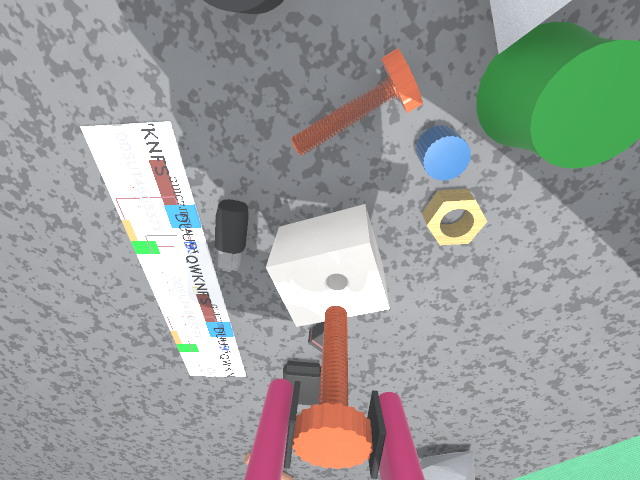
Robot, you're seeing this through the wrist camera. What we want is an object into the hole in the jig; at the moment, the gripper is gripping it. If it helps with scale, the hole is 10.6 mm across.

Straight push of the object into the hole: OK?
Yes. It's lined up and straight, so push it straight in.

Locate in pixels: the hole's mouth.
(336, 283)

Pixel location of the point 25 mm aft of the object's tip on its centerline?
(334, 360)

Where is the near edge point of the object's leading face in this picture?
(336, 305)

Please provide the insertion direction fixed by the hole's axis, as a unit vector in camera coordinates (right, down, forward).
[0.06, -0.54, 0.84]

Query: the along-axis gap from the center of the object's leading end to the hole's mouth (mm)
20.1

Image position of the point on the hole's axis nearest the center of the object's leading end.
(336, 313)

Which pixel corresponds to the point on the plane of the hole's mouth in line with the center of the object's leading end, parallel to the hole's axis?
(337, 283)

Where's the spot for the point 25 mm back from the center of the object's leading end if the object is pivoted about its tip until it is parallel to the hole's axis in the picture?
(334, 361)

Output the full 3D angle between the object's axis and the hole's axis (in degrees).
1
